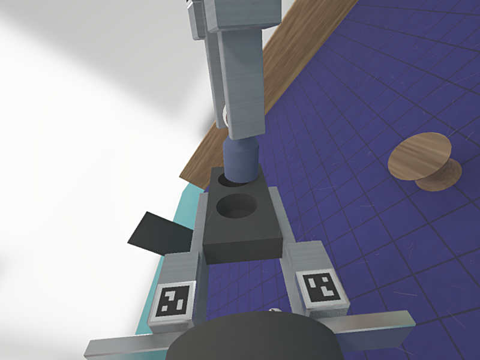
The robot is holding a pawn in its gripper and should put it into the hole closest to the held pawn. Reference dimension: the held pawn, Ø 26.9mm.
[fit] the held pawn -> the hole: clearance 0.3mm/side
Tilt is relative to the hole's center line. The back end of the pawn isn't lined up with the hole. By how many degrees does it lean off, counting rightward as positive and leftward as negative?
+3°
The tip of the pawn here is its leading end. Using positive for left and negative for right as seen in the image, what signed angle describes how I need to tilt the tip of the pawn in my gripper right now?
-3°
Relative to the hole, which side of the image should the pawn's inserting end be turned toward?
Right
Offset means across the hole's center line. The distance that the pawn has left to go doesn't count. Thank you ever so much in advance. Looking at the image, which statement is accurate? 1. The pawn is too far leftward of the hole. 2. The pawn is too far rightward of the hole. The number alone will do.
2
